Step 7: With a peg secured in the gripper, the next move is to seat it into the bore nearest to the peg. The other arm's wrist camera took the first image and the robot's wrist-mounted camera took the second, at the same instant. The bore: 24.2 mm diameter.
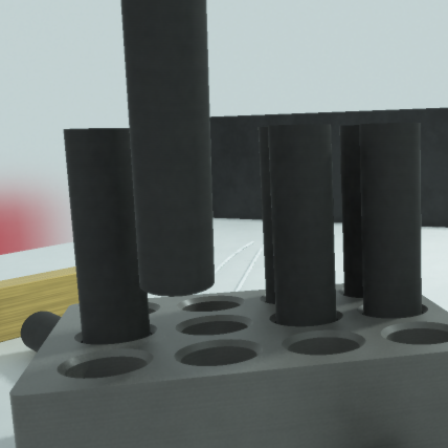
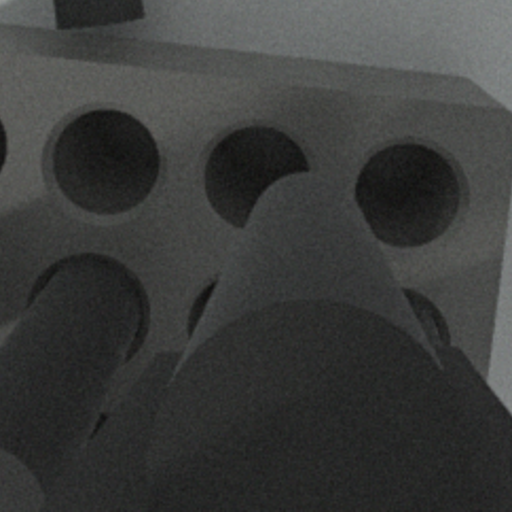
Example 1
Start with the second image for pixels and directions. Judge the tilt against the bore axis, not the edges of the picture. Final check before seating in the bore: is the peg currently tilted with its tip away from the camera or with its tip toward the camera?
It is tilted with its tip 10° away from the camera.
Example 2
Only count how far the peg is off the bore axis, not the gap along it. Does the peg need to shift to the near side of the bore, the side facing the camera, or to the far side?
near
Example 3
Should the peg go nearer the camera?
Yes
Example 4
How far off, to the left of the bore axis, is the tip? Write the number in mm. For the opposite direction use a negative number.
-11.4
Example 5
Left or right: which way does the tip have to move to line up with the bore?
Left
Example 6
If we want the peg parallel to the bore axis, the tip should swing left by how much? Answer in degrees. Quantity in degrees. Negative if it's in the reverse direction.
1
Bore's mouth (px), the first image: (219, 351)
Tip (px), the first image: (177, 282)
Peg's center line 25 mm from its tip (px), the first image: (174, 206)
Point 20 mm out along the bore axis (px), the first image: (215, 291)
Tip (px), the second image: (306, 231)
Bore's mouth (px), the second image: (256, 181)
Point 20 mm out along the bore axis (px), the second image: (251, 207)
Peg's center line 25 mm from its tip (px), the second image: (306, 252)
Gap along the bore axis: 23.1 mm
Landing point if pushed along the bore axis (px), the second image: (306, 198)
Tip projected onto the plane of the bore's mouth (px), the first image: (182, 352)
